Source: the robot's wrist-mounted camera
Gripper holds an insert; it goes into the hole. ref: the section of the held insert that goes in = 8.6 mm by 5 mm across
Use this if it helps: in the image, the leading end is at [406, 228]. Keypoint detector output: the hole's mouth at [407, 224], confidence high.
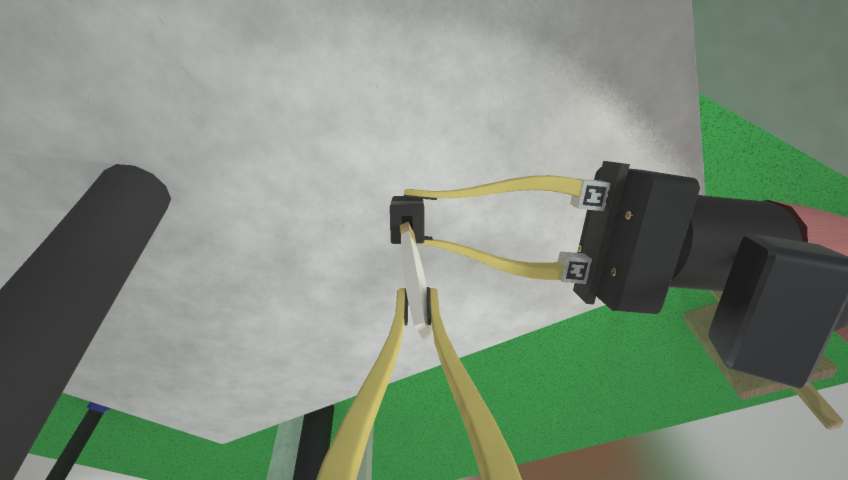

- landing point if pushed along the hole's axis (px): [407, 226]
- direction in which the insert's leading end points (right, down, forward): [-0.13, -0.58, 0.81]
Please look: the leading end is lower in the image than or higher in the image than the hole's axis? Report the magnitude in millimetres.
1.3 mm lower
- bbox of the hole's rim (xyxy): [401, 215, 412, 232]
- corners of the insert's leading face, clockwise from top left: [399, 225], [407, 221], [413, 232], [405, 236]
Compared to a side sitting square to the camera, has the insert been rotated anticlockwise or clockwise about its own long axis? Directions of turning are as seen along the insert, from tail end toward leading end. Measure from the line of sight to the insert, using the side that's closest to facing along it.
anticlockwise
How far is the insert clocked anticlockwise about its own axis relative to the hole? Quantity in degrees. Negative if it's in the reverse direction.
23
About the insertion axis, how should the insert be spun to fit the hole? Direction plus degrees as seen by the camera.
CW 23°
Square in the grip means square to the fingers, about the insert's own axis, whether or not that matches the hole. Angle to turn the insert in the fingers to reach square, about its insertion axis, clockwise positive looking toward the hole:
+22°
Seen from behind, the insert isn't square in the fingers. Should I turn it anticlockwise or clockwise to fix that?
clockwise
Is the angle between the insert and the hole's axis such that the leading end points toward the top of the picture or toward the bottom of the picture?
up
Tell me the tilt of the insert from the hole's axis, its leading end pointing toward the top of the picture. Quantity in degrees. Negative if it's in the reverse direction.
19
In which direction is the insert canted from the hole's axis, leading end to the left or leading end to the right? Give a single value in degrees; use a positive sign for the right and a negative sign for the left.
-6
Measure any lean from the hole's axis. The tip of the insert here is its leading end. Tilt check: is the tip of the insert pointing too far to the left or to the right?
left
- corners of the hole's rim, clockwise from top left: [401, 216], [412, 215], [412, 232], [401, 232]
